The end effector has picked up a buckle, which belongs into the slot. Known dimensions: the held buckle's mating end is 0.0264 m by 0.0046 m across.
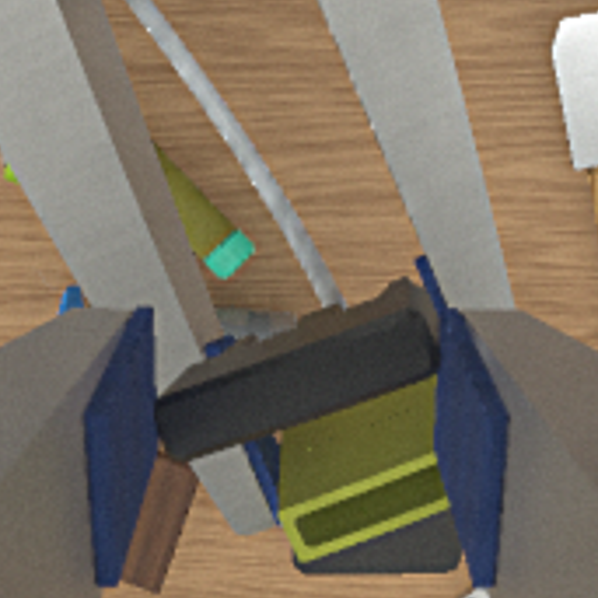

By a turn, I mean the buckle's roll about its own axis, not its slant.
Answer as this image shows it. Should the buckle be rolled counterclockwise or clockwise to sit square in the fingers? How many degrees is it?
Clockwise, 22 degrees

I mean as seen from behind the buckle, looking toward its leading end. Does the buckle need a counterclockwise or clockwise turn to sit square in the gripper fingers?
Clockwise

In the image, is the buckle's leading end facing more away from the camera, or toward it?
Away

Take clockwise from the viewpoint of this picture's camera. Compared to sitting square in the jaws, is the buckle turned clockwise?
No
